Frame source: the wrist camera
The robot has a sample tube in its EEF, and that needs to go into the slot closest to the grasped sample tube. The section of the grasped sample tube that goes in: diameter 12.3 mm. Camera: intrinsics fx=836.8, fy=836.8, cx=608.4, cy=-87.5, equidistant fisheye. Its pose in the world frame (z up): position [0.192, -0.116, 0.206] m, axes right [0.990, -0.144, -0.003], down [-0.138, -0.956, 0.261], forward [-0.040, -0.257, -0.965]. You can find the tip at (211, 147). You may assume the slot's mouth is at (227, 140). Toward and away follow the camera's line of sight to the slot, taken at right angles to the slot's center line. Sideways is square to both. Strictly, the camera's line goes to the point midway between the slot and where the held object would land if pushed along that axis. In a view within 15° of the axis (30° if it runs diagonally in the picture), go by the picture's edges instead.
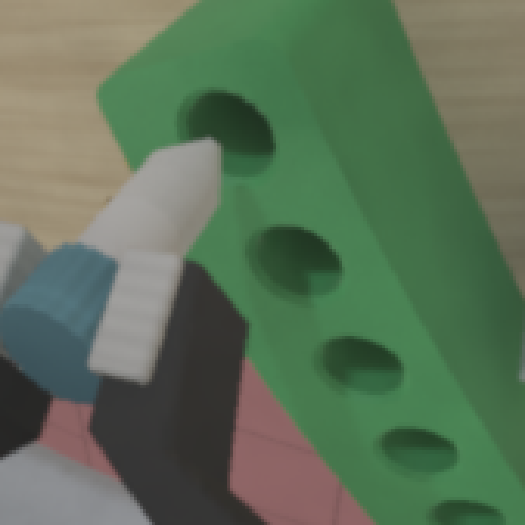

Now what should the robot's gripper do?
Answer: It's lined up and straight, so guide it straight in.
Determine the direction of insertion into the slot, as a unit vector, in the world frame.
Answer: [0.00, 0.00, -1.00]
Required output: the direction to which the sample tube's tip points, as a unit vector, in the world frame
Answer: [0.00, 0.00, -1.00]
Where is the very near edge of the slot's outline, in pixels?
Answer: (251, 110)
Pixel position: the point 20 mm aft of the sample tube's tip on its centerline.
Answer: (155, 219)
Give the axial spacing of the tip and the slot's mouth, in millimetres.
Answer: 5.3
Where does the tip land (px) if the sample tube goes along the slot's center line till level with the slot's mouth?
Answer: (224, 130)
